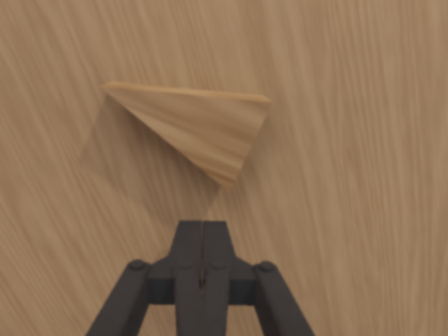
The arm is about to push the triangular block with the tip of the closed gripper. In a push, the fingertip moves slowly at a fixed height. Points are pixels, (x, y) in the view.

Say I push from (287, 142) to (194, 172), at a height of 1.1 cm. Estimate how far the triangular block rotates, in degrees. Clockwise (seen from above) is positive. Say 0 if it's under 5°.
38
